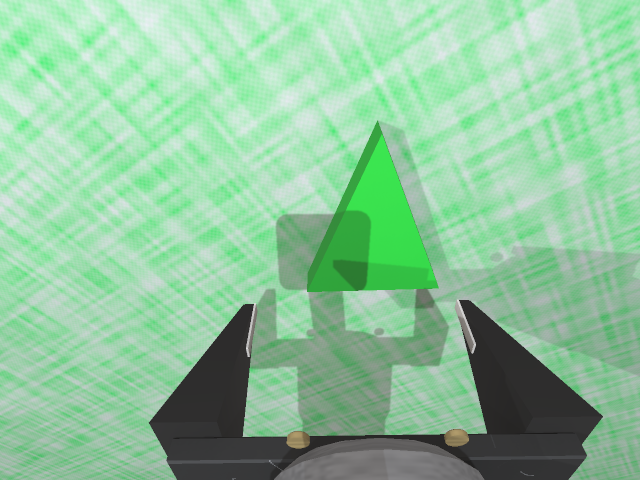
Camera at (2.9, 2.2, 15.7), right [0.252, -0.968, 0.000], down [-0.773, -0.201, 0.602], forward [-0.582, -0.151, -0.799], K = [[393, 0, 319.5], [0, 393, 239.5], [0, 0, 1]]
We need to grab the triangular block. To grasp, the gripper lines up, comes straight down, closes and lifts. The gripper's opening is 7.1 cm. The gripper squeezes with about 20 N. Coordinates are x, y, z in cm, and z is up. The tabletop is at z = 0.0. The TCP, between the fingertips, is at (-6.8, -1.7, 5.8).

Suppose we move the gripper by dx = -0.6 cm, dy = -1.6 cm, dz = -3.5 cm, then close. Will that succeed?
No
